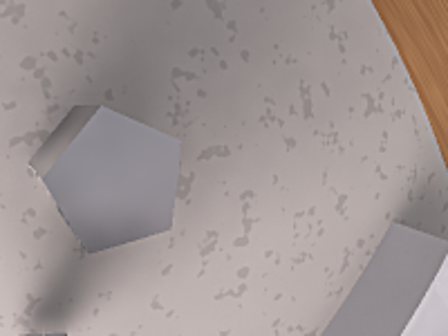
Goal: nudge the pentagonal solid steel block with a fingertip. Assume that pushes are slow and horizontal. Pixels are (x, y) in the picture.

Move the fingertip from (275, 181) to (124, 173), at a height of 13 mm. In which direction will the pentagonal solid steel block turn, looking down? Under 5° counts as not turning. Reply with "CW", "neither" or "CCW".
neither

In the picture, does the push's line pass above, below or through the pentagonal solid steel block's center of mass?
Through it

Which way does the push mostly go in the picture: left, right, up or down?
left
